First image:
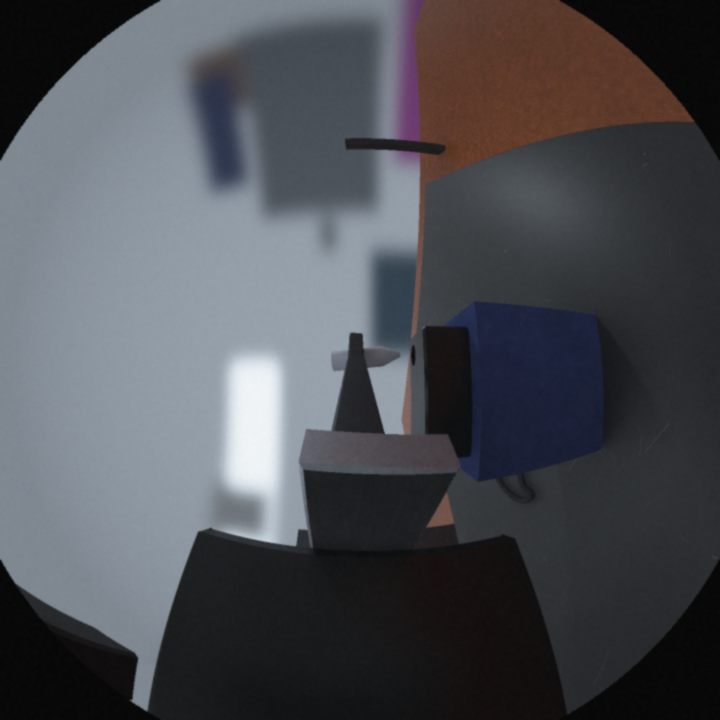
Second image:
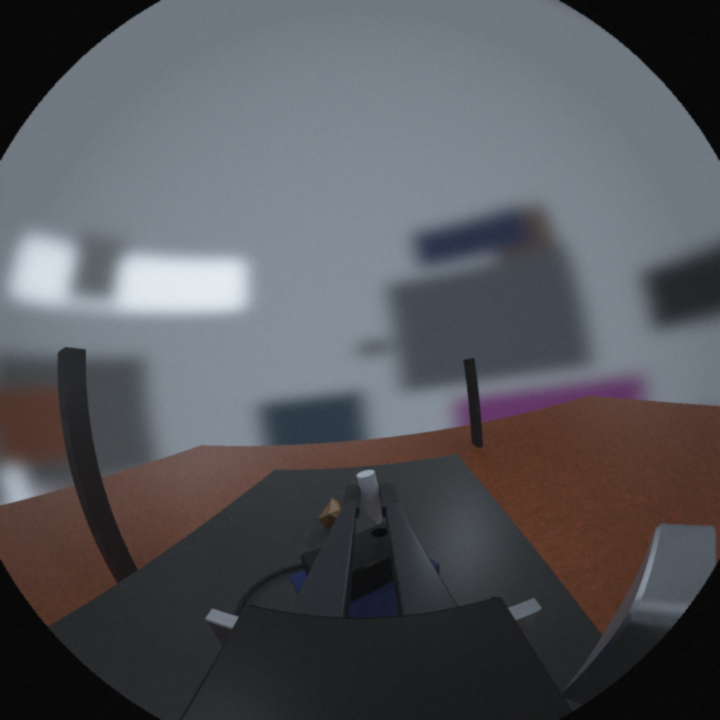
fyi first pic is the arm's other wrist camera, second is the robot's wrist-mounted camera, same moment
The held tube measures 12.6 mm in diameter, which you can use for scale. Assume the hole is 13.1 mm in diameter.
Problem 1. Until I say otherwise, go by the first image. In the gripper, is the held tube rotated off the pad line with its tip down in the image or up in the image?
up
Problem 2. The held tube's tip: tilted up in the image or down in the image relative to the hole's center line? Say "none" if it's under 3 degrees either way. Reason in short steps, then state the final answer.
Tip at (400, 354)
30 mm back along its center line: (351, 359)
If it were straight, that would be at (351, 354)
The difference has a component of 4.6 px down in the image
At about 1.62 px/mm, that's 4.6 / 1.62 = 2.8 mm
Its tail end leans asin(2.8 / 30) = 5° that way, so its tip points up in the image
So: up
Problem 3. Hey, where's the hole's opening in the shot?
(413, 355)
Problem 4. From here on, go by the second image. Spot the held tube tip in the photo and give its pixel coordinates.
(378, 522)
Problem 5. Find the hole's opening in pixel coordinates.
(380, 532)
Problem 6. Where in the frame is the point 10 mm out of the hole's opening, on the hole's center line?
(378, 522)
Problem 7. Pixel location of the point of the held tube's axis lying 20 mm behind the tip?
(372, 500)
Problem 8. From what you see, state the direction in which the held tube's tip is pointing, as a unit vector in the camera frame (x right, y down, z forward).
[0.23, 0.97, -0.08]
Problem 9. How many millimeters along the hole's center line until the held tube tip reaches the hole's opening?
8.1 mm
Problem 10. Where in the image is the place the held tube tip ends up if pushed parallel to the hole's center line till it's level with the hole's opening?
(379, 531)
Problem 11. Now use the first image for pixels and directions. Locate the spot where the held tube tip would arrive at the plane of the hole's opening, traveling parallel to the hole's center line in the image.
(412, 354)
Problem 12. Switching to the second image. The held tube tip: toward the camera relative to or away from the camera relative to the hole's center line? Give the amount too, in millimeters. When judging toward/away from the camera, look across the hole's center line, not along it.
1.6 mm away
